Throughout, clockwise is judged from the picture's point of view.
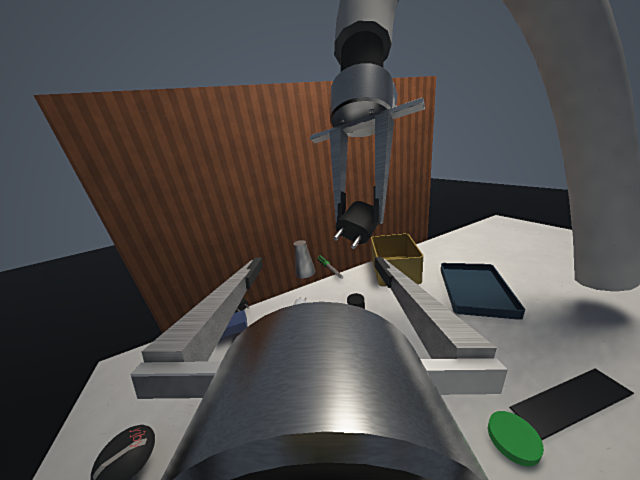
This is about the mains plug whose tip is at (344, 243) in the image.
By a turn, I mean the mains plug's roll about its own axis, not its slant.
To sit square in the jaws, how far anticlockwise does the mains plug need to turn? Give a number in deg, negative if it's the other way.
+30.0

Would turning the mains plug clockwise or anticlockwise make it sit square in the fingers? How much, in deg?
30.0 deg anticlockwise
